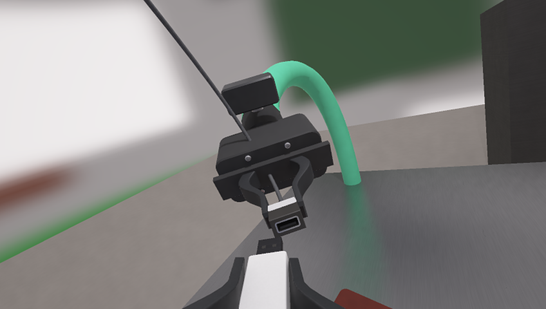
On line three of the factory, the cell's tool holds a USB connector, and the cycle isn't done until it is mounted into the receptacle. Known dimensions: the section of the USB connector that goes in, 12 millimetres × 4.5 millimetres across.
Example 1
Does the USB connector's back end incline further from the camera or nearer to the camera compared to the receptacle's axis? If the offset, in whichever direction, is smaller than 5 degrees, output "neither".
further

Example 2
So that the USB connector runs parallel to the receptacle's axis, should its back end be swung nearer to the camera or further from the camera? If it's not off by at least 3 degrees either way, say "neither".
nearer

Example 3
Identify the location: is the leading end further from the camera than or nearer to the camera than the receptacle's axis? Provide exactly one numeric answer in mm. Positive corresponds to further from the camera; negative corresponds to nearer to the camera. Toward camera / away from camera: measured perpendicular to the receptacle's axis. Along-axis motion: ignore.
1

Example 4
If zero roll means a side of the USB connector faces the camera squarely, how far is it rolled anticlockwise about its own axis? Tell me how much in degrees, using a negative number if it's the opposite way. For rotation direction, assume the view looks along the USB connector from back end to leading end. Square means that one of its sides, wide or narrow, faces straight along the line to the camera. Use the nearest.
17

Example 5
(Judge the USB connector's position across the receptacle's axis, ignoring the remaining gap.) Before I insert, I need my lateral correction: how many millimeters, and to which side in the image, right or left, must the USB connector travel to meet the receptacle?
11 mm, right

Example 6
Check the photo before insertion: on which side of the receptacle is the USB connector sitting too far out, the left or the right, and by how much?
The left, 11 mm

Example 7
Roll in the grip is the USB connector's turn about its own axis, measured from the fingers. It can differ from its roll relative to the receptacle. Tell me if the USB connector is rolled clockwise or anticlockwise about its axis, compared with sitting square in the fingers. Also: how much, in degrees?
anticlockwise, 14 degrees

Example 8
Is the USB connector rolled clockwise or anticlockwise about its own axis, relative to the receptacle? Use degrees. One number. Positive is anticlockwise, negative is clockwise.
-6

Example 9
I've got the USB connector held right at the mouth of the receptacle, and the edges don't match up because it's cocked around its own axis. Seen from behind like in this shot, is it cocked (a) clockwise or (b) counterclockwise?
a

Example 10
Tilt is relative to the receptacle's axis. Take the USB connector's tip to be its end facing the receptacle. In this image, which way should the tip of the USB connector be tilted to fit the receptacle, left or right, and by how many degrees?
Left, 8 degrees

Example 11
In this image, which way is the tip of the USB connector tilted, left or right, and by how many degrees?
Right, 8 degrees

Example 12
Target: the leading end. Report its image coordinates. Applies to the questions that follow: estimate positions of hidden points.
(270, 241)

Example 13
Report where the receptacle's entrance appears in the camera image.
(287, 224)

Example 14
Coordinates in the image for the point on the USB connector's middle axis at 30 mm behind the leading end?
(265, 296)

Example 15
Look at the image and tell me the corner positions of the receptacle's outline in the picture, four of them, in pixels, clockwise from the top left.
(276, 224), (296, 216), (299, 224), (278, 232)

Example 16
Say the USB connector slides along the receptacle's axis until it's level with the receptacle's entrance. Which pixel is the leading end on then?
(269, 228)

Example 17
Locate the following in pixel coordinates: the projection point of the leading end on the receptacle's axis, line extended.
(291, 237)
